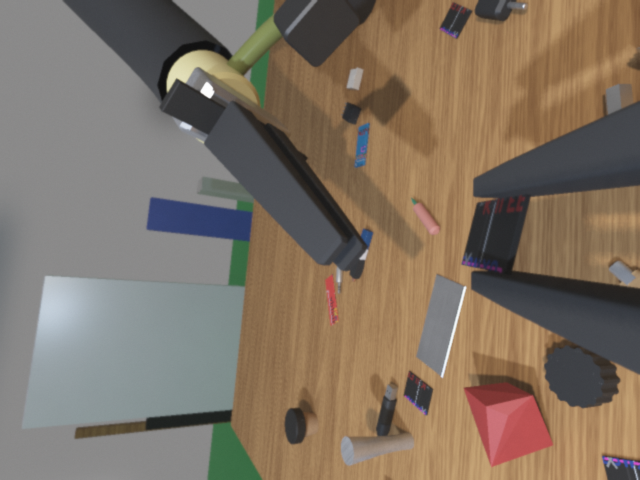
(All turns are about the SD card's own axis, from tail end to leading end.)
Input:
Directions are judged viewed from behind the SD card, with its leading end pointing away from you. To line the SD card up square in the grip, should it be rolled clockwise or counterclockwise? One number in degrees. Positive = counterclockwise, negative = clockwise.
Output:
13

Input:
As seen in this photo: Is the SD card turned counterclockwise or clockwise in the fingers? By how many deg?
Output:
clockwise, 13 degrees

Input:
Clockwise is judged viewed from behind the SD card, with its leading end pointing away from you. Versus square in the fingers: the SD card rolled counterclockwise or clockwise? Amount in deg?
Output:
clockwise, 13 degrees

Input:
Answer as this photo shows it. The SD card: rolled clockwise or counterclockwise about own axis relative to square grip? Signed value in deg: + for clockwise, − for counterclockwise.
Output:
13
